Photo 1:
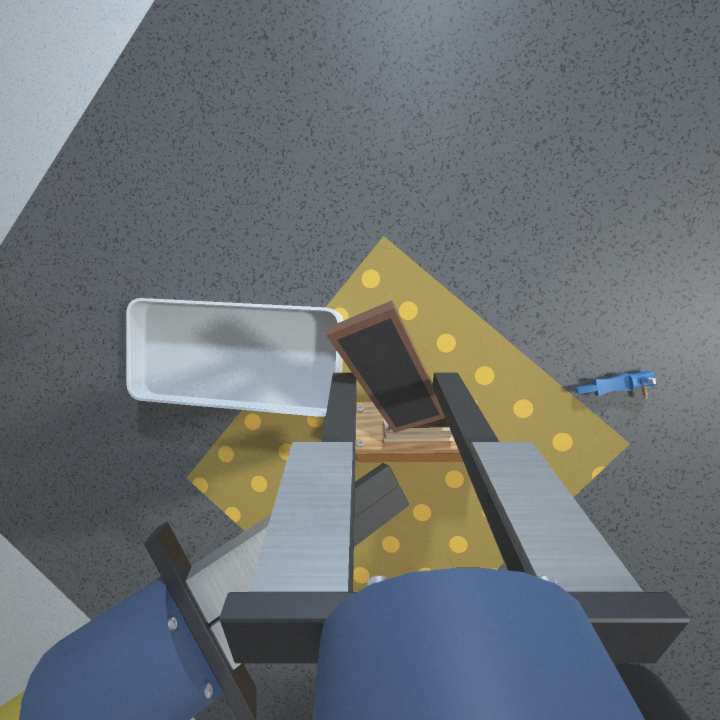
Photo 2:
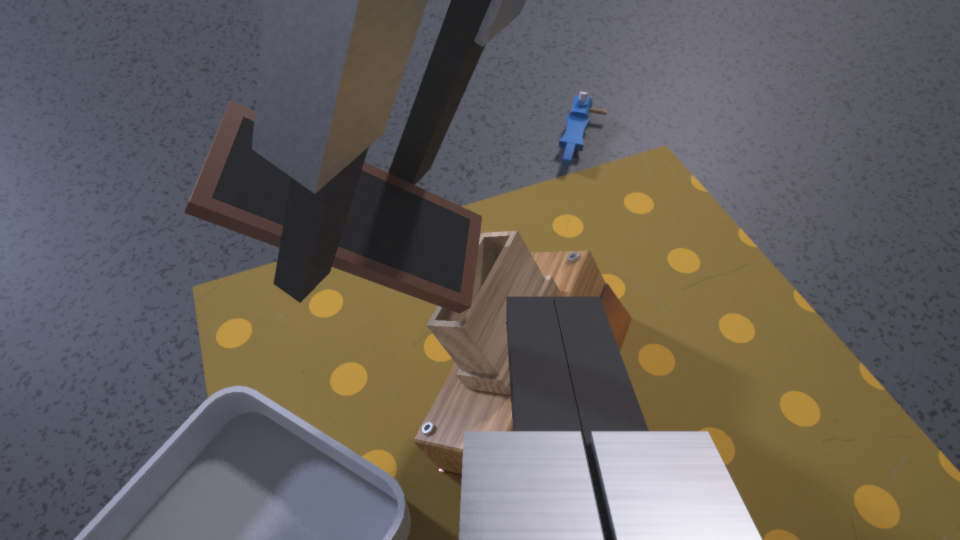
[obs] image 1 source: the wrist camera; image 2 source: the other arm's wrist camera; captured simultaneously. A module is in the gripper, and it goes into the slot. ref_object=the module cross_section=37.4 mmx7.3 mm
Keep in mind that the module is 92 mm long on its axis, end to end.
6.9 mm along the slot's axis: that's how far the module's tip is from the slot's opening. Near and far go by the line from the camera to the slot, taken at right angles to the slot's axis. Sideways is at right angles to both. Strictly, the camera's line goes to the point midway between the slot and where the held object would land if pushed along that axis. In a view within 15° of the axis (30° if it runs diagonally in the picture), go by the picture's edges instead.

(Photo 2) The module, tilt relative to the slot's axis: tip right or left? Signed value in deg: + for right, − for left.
31
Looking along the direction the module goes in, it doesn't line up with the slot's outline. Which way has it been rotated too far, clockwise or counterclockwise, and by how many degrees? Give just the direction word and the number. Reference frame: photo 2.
counterclockwise 8
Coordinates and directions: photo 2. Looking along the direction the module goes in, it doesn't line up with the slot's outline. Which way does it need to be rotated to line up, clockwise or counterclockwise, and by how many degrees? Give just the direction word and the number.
clockwise 8
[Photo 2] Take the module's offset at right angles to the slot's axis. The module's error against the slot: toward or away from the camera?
Toward
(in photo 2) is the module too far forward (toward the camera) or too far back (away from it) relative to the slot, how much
too far forward, 2.5 mm
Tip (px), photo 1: [419, 421]
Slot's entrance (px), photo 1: [418, 418]
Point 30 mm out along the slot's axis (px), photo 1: [421, 407]
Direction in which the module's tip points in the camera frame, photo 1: [0.44, 0.69, 0.58]
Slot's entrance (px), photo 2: [473, 276]
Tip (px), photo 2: [471, 263]
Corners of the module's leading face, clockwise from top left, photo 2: [472, 224], [482, 216], [471, 307], [460, 313]
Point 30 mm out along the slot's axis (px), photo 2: [433, 216]
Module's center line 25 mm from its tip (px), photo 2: [410, 238]
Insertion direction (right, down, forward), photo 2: [0.44, 0.69, 0.57]
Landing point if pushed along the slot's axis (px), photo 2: [480, 276]
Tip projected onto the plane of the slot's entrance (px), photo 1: [418, 423]
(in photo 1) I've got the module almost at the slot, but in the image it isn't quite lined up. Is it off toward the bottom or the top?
bottom
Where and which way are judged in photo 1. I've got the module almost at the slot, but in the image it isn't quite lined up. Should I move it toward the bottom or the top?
top
